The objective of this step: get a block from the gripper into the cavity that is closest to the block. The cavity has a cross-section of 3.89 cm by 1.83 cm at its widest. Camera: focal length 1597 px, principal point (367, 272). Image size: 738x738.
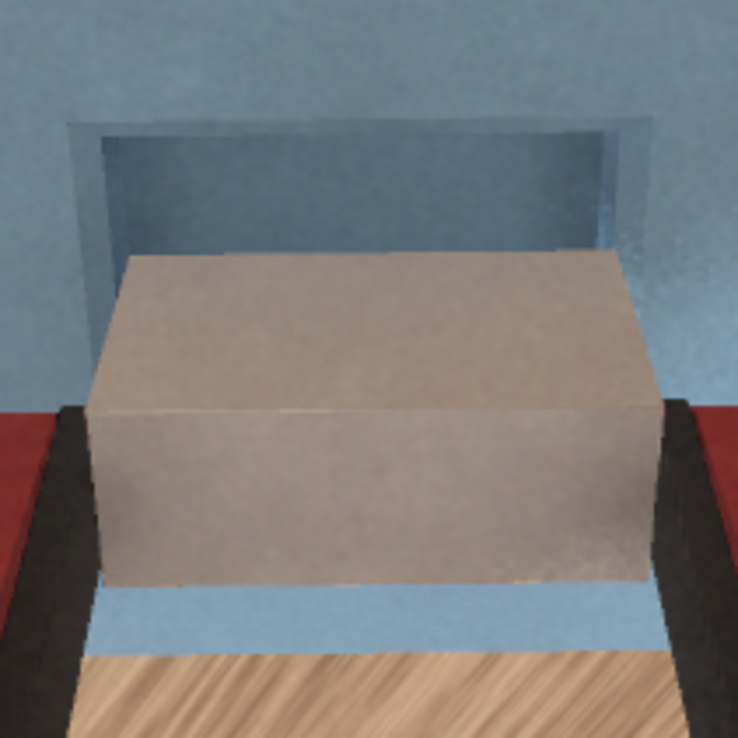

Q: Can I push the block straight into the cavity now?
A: Yes. It's lined up and straight, so slide it straight in.
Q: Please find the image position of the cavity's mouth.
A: (362, 255)
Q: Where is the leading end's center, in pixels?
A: (373, 332)
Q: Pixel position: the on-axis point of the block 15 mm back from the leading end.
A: (374, 451)
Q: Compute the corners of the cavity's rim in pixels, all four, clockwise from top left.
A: (96, 147), (624, 141), (609, 355), (117, 360)
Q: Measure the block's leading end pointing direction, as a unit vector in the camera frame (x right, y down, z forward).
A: [0.00, -0.46, 0.89]
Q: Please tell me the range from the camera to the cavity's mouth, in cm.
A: 12.2 cm
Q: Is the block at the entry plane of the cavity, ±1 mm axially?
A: No
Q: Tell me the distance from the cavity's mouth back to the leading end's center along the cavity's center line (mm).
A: 11.1
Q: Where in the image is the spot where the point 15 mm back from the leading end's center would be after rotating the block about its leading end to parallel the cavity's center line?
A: (374, 451)
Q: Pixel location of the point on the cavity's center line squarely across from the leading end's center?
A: (361, 326)
